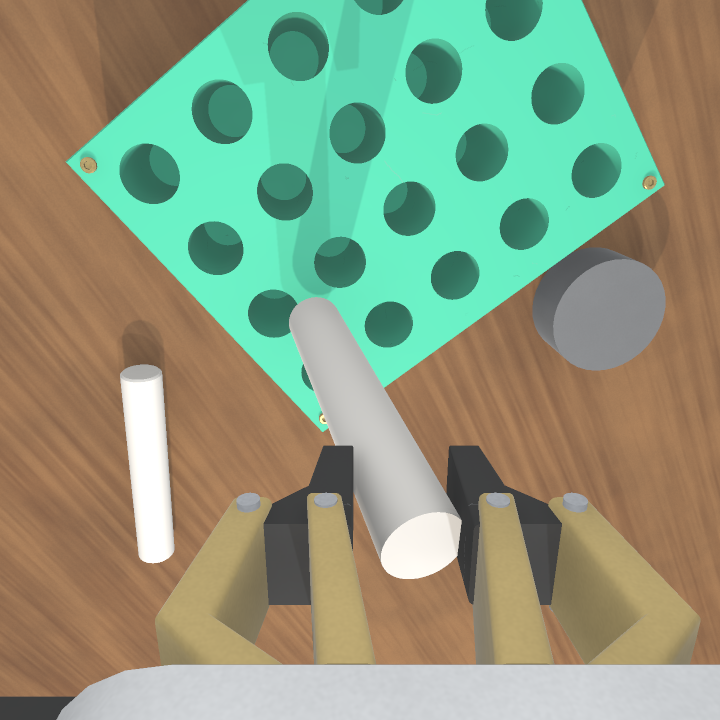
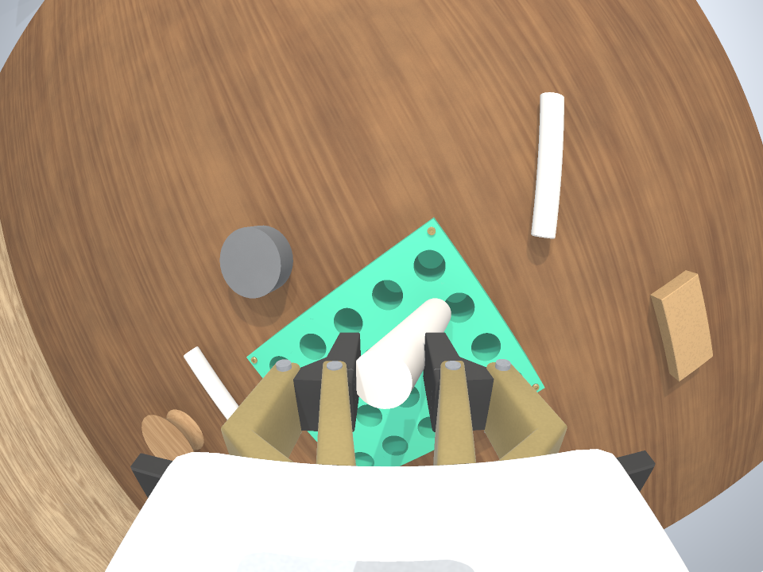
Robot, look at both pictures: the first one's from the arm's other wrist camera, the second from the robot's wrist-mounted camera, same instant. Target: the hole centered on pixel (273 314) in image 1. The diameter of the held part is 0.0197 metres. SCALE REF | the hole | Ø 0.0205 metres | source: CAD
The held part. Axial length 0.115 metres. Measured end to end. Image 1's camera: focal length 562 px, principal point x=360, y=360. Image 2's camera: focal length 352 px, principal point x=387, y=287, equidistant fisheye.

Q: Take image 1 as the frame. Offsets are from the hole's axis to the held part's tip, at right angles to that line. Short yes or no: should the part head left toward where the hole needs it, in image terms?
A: Yes
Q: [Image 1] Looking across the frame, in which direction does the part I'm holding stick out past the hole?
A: To the right.
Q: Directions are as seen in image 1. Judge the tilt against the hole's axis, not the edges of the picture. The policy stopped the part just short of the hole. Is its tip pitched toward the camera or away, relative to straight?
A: Its tip is pitched toward the camera.
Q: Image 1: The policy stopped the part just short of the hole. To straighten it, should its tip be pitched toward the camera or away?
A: Its tip should be pitched away from the camera.
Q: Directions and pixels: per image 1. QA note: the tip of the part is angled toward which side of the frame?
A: Left
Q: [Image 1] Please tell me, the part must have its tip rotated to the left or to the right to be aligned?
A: To the right.
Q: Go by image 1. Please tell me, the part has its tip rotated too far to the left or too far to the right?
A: Too far to the left.
